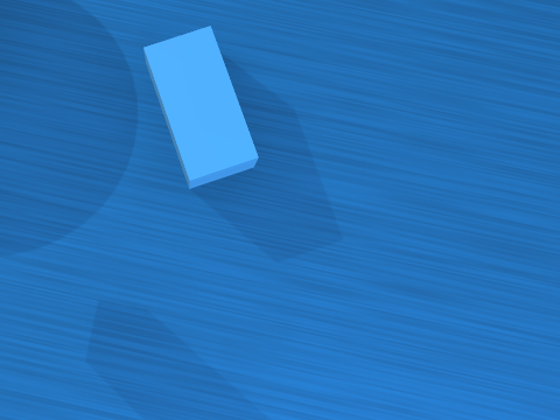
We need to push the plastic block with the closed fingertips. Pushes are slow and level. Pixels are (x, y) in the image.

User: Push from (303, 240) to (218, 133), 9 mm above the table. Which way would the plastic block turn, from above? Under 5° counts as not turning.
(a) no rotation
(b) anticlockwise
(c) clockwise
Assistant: a

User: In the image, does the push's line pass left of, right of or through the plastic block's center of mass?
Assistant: Through it

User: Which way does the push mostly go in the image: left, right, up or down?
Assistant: up
